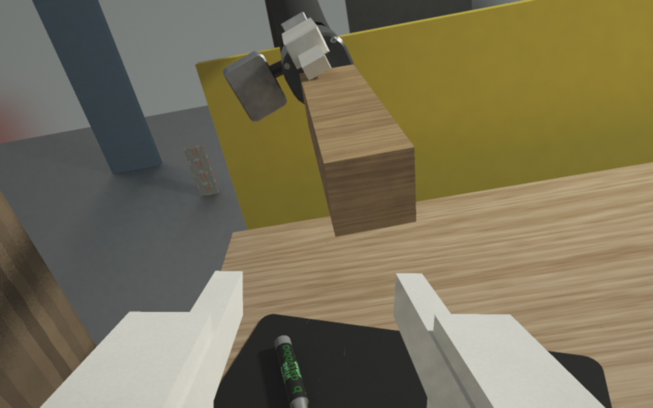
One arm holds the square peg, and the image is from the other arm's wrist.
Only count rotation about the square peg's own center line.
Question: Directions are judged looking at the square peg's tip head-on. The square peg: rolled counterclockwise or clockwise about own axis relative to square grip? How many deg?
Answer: Clockwise, 19 deg
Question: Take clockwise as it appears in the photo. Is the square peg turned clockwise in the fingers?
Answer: Yes
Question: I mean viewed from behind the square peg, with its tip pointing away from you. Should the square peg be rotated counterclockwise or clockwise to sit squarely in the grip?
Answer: Clockwise
